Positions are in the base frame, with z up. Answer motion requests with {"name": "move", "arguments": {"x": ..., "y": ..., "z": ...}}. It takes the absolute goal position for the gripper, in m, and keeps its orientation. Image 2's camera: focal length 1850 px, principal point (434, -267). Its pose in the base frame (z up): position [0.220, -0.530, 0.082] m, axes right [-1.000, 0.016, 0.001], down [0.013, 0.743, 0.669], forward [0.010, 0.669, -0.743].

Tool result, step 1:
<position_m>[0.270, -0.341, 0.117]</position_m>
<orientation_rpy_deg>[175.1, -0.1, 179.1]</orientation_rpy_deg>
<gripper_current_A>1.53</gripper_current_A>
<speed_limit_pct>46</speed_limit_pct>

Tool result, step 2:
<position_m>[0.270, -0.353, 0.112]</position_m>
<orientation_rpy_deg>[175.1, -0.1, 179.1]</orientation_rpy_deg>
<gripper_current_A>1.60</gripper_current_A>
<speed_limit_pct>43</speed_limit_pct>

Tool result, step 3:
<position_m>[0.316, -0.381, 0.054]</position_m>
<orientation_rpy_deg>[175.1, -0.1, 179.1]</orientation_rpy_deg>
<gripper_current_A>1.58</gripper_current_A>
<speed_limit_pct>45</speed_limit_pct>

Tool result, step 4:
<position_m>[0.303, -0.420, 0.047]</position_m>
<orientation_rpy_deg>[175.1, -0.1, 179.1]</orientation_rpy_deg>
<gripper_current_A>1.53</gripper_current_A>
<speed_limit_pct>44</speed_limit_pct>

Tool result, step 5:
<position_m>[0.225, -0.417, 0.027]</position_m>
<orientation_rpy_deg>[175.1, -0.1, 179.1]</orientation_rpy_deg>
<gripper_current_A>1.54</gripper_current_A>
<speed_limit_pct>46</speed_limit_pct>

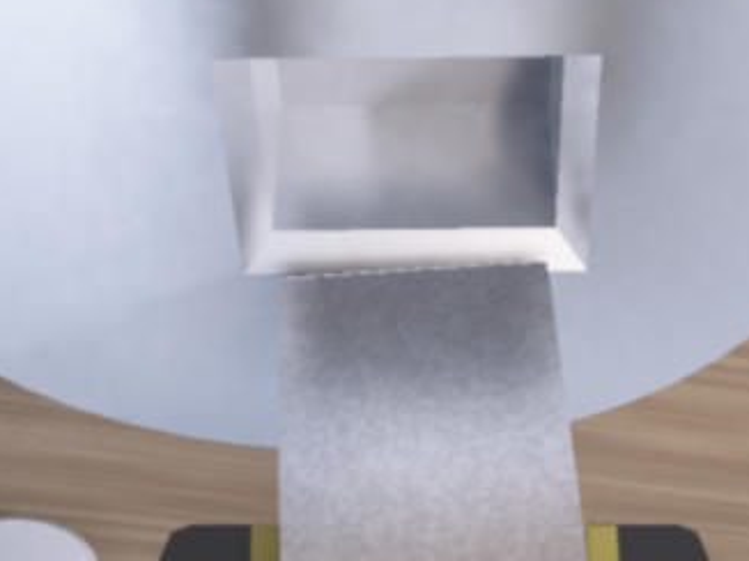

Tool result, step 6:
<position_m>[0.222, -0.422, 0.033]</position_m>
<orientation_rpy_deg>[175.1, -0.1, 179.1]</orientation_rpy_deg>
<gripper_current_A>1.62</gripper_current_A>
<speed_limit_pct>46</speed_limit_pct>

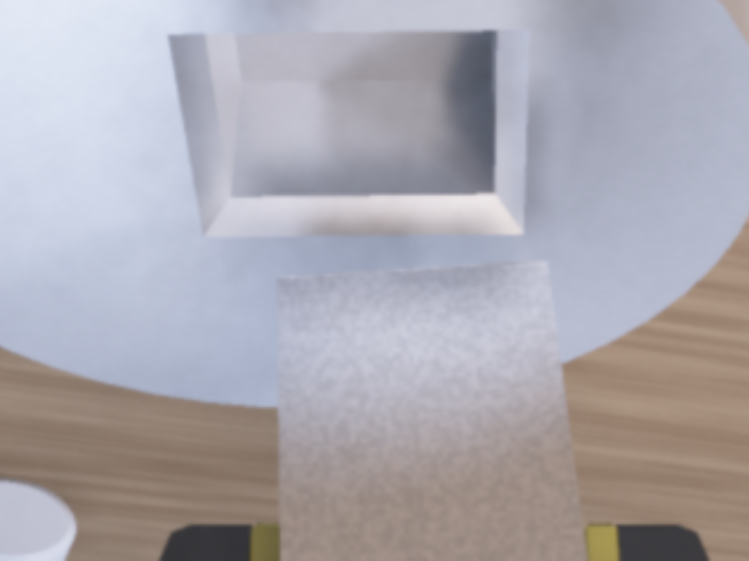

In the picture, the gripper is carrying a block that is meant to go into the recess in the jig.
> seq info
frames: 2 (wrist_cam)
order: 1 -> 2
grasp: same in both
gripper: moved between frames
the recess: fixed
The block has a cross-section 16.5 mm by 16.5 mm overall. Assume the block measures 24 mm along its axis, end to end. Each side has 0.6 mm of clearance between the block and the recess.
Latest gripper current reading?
1.62 A
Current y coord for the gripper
-0.422 m
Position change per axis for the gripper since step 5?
[-0.003, -0.005, 0.006]
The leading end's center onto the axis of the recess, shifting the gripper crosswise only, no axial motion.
{"name": "move", "arguments": {"x": 0.225, "y": -0.434, "z": 0.033}}
